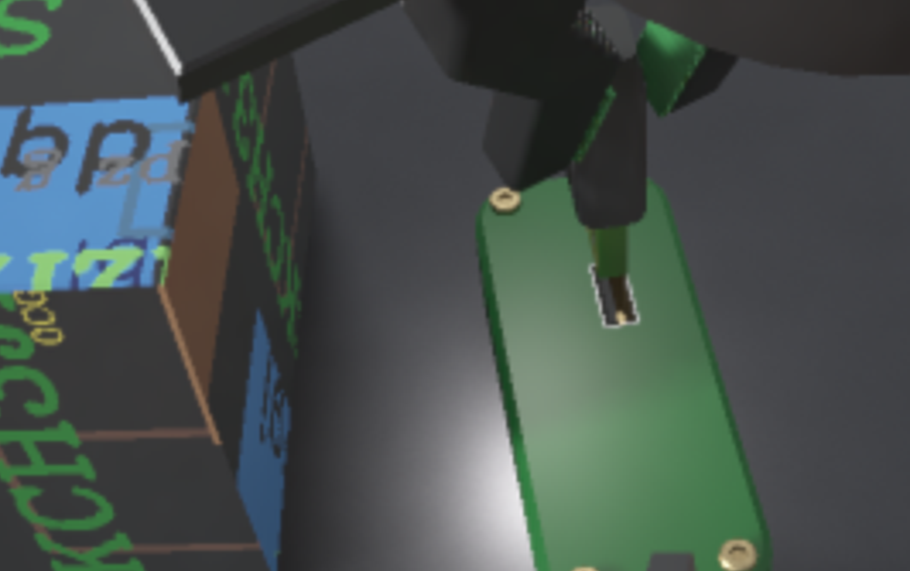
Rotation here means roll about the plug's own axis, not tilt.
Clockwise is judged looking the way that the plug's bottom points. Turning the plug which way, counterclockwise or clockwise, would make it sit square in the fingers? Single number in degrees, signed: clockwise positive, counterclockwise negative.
-25
